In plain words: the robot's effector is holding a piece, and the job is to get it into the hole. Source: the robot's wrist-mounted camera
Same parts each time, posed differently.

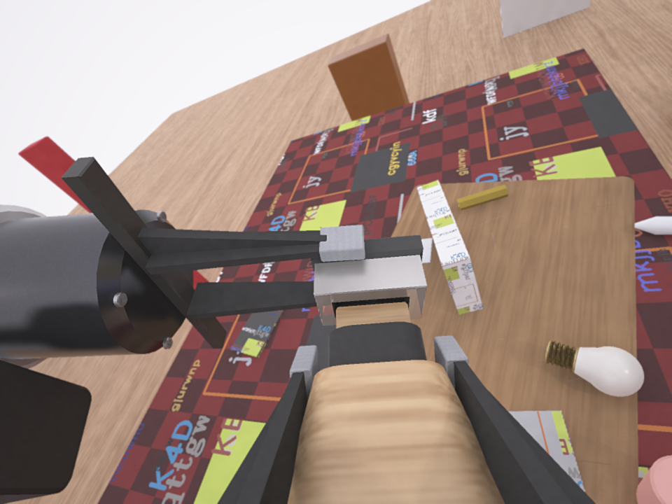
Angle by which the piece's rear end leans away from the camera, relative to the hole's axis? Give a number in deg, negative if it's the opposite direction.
0.0

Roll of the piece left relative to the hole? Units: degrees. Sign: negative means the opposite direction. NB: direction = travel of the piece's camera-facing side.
0.0

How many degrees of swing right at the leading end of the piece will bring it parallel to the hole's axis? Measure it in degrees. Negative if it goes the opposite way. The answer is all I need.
0.2

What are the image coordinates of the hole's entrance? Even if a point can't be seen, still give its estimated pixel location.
(371, 307)

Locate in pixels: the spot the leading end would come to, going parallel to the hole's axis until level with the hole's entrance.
(371, 307)

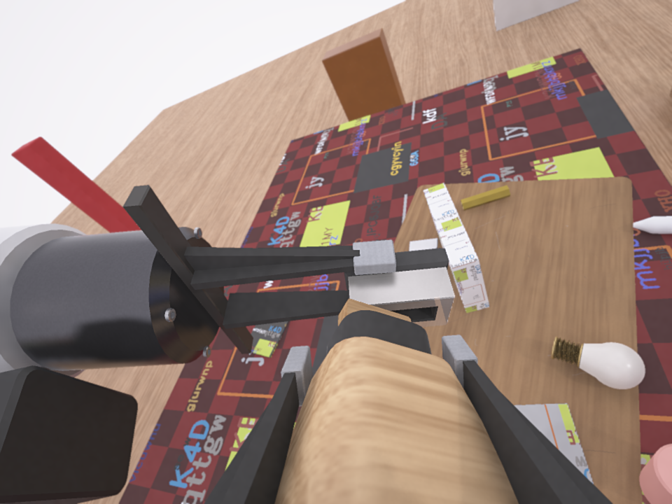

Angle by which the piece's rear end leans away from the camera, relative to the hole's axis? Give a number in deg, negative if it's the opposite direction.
-13.5

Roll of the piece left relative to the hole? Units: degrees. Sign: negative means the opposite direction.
-28.0

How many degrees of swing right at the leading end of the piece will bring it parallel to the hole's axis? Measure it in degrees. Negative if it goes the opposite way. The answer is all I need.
-2.1

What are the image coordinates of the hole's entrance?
(401, 316)

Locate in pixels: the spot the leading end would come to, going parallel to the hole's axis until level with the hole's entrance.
(373, 308)
